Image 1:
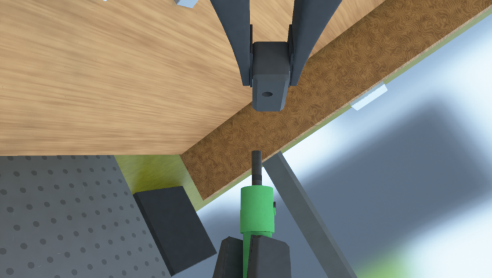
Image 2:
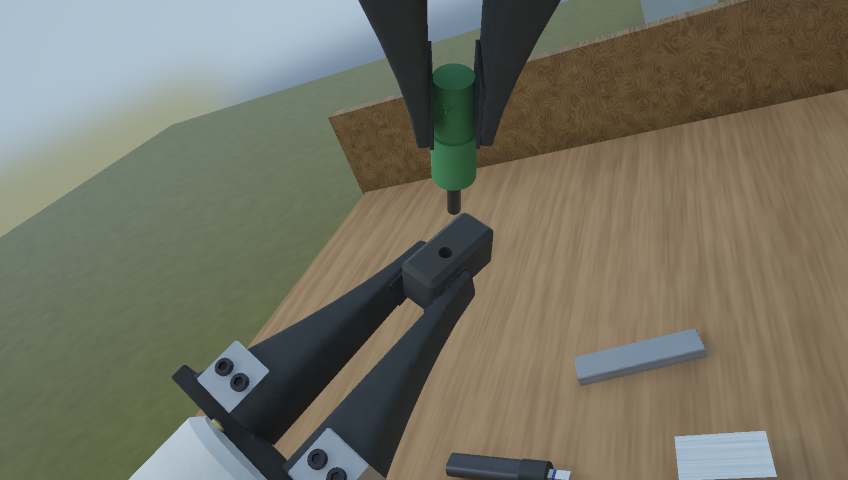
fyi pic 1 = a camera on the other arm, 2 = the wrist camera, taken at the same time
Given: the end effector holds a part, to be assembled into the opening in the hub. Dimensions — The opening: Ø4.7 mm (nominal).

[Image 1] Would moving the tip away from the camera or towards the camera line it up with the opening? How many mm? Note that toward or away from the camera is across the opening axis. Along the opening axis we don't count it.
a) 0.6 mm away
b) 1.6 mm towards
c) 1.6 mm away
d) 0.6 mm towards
c
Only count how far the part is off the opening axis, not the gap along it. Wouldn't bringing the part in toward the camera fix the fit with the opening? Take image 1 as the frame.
No
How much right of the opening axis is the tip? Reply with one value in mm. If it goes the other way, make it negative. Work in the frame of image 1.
-4.6
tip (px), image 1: [256, 151]
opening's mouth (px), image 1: [267, 94]
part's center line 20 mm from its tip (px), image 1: [257, 201]
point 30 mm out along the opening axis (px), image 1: [268, 162]
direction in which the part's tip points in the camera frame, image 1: [-0.01, -0.94, 0.35]
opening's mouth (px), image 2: [445, 252]
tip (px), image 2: [454, 209]
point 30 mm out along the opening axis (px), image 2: [445, 190]
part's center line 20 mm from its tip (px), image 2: [453, 162]
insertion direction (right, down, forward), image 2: [0.01, 0.63, 0.77]
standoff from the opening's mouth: 26.1 mm
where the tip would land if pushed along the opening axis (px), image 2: [452, 262]
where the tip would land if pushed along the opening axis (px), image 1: [256, 92]
